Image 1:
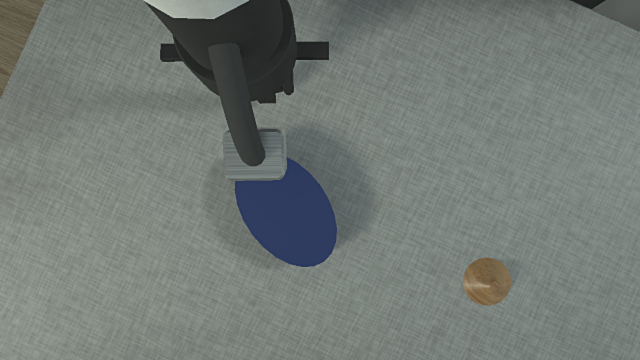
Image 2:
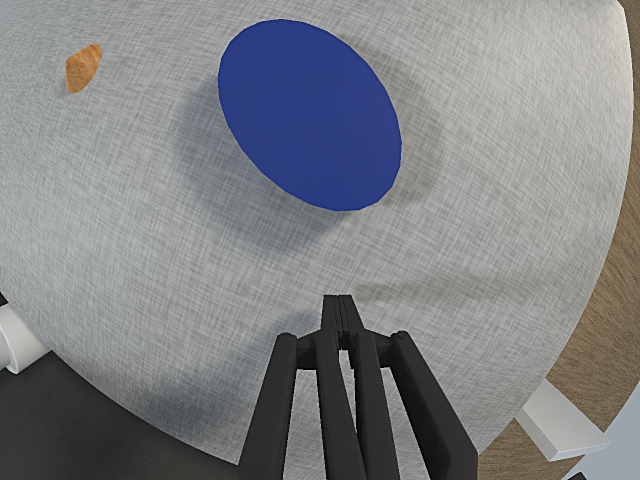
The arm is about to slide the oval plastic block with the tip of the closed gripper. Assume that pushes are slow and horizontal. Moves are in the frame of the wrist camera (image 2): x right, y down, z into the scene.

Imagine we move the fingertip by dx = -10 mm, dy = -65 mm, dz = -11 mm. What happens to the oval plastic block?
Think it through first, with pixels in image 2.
The push goes from (337, 303) to (319, 178).
In image 2, it goes mostly up.
The center of mass is at (307, 111).
The push's line passes through the center of mass.
Pushing up, through the center of mass, slides it with almost no turn.
Answer: It slides along with almost no turn.
